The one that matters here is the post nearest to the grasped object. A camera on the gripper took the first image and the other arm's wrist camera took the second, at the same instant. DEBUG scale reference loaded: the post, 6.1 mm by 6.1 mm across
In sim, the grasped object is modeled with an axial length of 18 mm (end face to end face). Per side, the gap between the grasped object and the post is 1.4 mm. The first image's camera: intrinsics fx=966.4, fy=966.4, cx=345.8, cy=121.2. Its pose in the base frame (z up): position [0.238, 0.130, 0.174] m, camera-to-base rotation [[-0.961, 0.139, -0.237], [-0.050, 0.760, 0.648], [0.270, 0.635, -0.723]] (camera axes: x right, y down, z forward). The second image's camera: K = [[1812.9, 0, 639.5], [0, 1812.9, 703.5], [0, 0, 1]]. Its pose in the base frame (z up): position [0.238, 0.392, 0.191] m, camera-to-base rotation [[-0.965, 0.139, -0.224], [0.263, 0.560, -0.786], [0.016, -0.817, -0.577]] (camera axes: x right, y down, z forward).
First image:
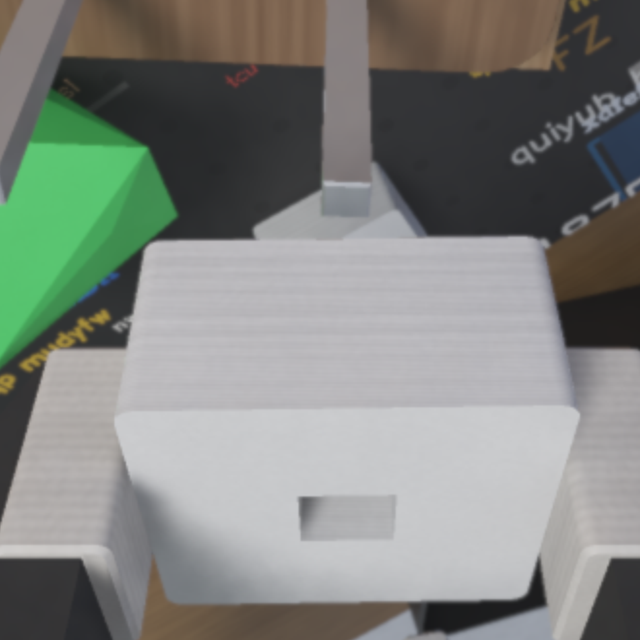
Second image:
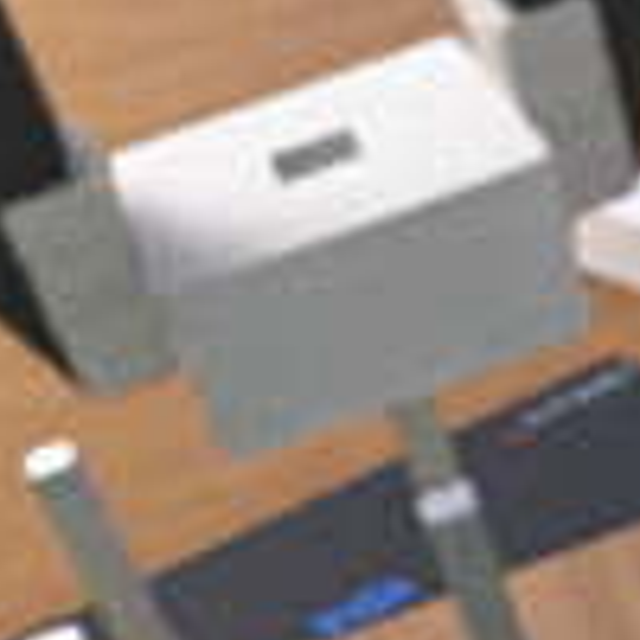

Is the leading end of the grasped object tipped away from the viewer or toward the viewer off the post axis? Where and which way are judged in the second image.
Away

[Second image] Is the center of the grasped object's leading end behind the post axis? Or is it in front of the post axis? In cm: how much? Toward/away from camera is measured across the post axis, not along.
0.02 cm behind

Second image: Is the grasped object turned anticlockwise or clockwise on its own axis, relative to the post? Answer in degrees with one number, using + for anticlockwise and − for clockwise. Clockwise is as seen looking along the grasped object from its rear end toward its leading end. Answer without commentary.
3
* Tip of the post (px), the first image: [346, 202]
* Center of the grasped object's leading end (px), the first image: [344, 353]
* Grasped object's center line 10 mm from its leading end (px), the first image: [345, 438]
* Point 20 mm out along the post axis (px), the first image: [346, 331]
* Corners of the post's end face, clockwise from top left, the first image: [322, 183], [372, 185], [368, 219], [320, 218]
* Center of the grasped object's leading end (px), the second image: [375, 319]
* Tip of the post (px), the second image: [446, 502]
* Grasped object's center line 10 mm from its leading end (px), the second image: [343, 231]
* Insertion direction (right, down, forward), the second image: [0.25, 0.75, 0.62]
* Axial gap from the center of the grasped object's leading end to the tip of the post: 2.30 cm
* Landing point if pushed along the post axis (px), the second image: [445, 502]
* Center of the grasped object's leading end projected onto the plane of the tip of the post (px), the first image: [344, 200]

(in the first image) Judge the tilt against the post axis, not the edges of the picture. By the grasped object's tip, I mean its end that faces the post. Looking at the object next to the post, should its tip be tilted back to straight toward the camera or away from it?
Its tip should be tilted back away from the camera.
